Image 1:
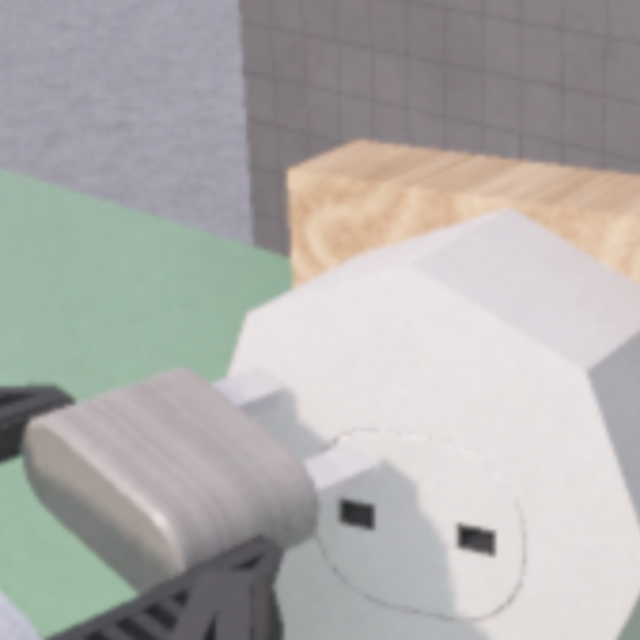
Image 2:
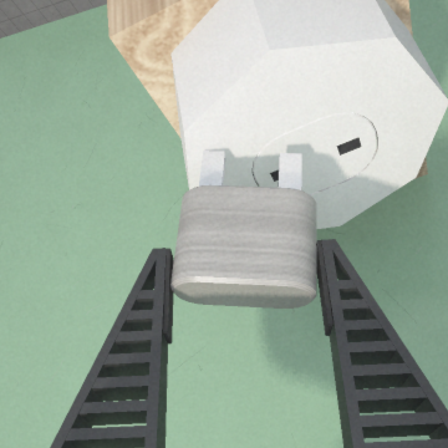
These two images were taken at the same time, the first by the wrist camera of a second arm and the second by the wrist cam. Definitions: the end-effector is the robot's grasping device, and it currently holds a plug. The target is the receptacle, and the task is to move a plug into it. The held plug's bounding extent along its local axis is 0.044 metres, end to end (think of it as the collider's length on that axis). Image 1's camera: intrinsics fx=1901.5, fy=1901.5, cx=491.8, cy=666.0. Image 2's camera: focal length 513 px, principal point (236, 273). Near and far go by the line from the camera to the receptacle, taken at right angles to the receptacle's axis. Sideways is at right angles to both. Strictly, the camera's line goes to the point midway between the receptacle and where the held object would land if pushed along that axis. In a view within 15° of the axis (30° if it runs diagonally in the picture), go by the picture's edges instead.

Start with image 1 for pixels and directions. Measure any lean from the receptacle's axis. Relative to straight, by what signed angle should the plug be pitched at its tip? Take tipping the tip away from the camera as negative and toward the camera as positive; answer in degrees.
-12°
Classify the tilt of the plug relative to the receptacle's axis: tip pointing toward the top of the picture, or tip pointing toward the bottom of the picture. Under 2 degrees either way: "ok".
down
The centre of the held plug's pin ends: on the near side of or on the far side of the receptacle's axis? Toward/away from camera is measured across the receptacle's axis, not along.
far side
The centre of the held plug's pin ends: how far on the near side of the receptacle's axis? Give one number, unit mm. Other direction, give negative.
-1.5
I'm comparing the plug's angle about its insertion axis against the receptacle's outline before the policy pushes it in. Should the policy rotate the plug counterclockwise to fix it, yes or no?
Yes.
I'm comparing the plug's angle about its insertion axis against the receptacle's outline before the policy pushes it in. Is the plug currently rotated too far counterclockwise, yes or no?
No.
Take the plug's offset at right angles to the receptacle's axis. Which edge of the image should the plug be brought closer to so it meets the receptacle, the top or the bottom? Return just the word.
bottom
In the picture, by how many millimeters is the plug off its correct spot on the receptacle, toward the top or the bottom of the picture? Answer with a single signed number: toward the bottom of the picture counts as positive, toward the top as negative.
-22.7 mm
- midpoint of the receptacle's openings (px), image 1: (415, 526)
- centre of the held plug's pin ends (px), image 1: (316, 423)
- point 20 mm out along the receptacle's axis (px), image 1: (354, 575)
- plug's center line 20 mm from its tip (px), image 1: (222, 461)
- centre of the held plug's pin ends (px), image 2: (252, 155)
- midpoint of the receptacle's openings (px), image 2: (315, 160)
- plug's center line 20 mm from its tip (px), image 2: (248, 214)
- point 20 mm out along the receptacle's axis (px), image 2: (332, 209)
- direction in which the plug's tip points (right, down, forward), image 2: [0.07, -0.90, 0.42]
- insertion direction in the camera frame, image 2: [-0.17, -0.84, 0.52]
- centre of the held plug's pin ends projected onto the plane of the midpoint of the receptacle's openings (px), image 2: (250, 146)
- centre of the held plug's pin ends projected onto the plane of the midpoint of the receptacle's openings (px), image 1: (327, 416)
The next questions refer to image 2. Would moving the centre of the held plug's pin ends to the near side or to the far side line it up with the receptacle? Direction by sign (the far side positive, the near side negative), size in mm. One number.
14.7
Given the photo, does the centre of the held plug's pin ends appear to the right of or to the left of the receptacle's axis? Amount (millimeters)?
left, 17.4 mm
